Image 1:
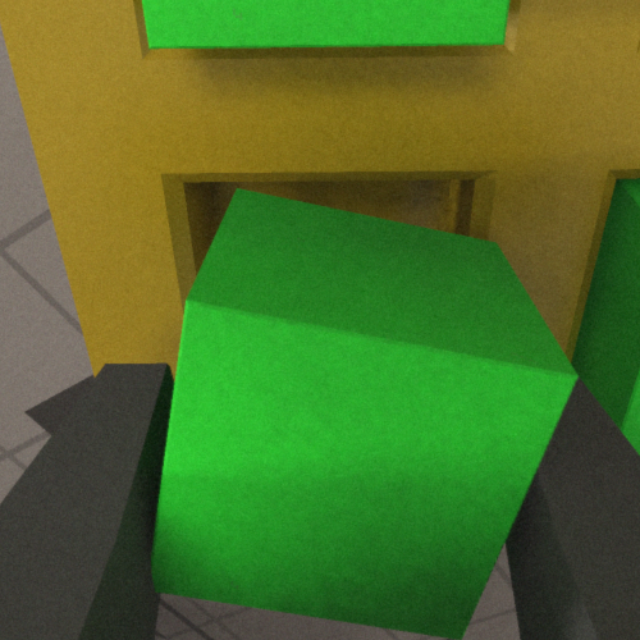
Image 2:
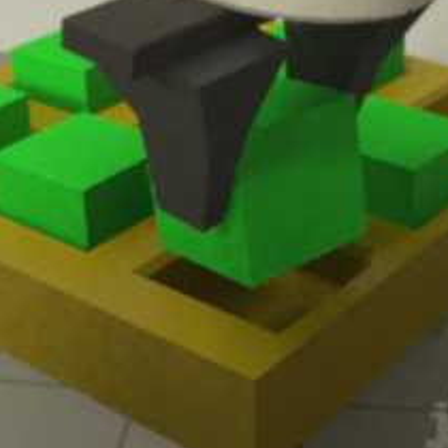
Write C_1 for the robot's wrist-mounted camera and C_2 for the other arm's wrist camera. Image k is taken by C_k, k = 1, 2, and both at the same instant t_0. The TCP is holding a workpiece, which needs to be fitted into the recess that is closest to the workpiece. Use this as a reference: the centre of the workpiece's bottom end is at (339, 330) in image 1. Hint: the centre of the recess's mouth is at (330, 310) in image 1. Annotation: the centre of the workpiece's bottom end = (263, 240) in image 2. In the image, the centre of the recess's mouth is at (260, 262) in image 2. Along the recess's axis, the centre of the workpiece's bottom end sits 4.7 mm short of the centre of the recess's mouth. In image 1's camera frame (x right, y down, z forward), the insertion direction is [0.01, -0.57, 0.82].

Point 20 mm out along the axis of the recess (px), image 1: (329, 414)
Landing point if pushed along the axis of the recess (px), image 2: (263, 259)
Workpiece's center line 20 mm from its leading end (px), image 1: (341, 421)
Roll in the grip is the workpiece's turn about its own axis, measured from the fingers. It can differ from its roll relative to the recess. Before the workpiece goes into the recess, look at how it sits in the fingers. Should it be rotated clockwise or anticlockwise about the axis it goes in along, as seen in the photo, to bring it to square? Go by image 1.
It should be rotated anticlockwise.
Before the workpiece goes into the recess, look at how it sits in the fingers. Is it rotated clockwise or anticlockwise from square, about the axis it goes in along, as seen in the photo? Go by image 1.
It's rotated clockwise from square.
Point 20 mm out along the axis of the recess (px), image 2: (260, 178)
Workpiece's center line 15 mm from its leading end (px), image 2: (254, 175)
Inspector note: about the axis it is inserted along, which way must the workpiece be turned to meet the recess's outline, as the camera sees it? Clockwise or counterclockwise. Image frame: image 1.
counterclockwise
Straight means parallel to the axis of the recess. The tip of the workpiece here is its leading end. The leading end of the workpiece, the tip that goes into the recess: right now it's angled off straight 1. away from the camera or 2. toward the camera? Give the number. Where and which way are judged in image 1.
1
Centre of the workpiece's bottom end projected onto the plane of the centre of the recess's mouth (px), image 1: (339, 309)
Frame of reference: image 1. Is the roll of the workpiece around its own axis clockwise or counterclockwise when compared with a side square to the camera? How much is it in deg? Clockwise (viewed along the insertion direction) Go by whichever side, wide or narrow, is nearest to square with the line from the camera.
Clockwise, 13 deg
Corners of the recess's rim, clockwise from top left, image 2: (143, 270), (246, 207), (374, 255), (277, 327)
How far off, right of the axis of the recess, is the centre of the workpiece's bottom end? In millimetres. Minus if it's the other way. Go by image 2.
+1
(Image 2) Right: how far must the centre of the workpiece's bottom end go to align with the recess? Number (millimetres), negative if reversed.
-1
